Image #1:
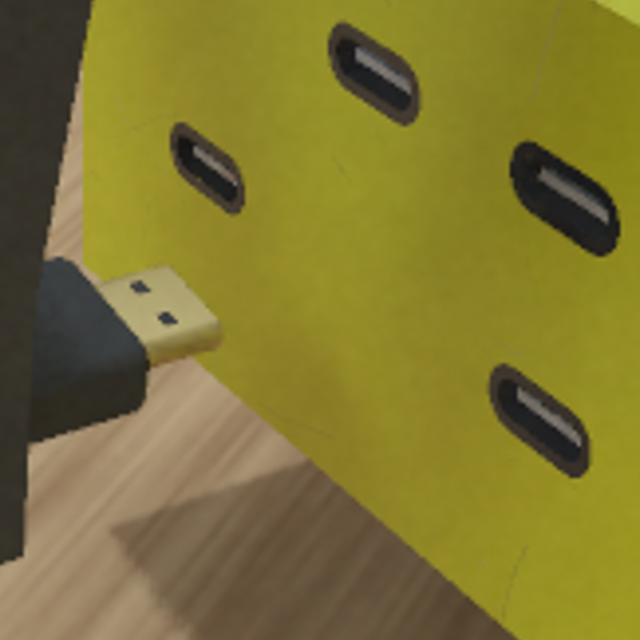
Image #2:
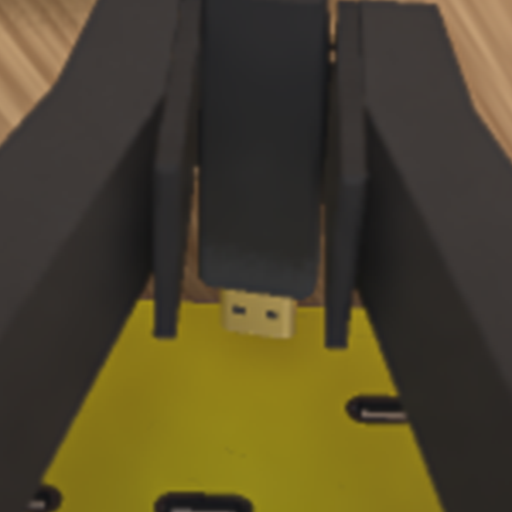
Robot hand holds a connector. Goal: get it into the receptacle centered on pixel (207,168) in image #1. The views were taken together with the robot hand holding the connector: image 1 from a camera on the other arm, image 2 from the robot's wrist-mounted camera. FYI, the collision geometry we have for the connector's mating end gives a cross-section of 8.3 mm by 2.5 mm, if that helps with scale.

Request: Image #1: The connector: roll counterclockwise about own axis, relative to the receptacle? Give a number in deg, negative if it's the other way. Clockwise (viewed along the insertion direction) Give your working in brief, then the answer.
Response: Across its tip, its midline runs from (191, 319) to (195, 291)
Matched to the receptacle, that would run from (193, 320) to (194, 289)
So it's rolled about 10° clockwise
Answer: -10
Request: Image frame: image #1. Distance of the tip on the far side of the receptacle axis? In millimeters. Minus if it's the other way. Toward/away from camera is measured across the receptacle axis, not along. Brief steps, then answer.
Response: Image #1: tip at (193, 305), receptacle at (207, 168)
Image #2: tip at (257, 328), receptacle at (392, 410)
Let g be the gap along the axis, d the offset away from image #1's camera, and s the offset downward in image #1
s ≈ 9.3 mm
In image #1 it looks 3.2 mm out along the axis: 0.88 g + 0.48 d - 0.01 s = 3.2
In image #2 it looks -15.4 mm across the axis (right is positive): 0.78 d - 0.63 s = -15.4
Solving: g = 10.4 mm, d = -12.2 mm
Answer: -12.2
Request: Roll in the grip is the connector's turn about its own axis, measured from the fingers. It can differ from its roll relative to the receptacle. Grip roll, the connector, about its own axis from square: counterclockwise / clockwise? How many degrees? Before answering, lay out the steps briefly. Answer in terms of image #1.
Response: Across its tip, its midline runs from (191, 319) to (195, 291)
Square in the fingers, that would run from (193, 320) to (194, 289)
So it's rolled about 10° clockwise
Answer: clockwise, 10 degrees
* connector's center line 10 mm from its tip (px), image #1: (64, 342)
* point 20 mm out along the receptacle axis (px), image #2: (406, 272)
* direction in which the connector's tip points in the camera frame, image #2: [-0.02, 0.87, 0.50]
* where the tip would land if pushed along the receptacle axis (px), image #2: (255, 398)
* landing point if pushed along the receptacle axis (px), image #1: (321, 268)
